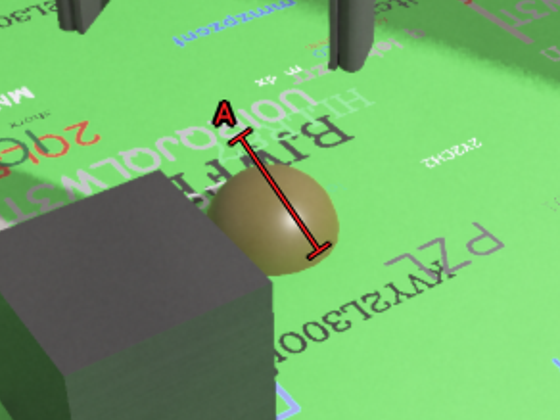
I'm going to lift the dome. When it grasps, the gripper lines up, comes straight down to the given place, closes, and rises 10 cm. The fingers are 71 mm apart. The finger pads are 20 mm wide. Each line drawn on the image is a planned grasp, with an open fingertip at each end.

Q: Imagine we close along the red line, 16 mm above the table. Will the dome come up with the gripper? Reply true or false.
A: false
